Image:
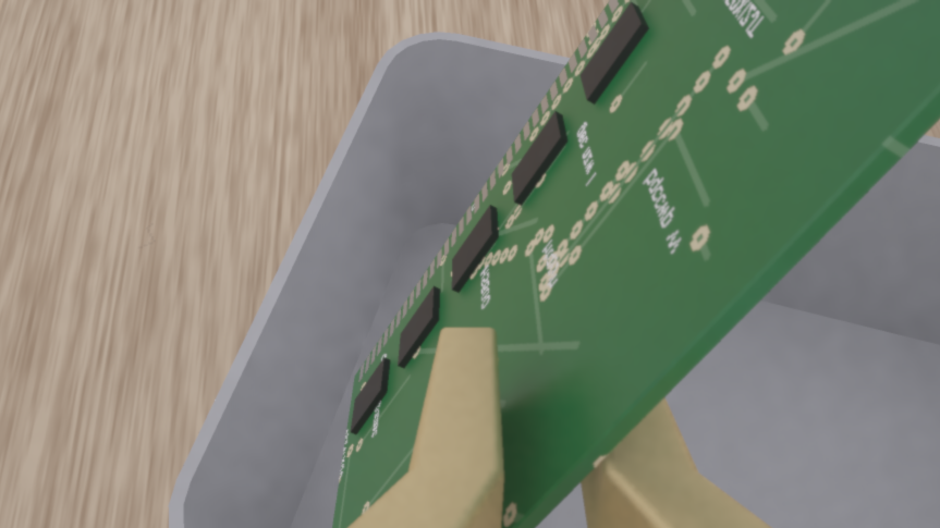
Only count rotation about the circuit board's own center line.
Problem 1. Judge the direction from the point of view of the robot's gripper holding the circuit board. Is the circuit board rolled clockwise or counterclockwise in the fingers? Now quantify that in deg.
clockwise, 30°
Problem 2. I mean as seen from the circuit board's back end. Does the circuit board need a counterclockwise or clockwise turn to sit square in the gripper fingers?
counterclockwise
